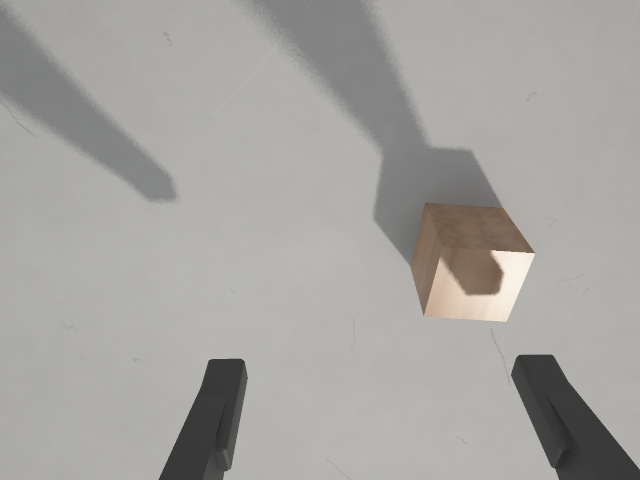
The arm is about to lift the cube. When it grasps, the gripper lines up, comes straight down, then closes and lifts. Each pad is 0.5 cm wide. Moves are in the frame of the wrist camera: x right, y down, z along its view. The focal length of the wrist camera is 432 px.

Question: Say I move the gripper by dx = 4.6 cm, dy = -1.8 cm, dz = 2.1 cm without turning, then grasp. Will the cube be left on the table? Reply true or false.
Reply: true

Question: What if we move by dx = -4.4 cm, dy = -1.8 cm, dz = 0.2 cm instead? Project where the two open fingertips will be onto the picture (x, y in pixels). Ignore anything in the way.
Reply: [63, 289] and [319, 285]
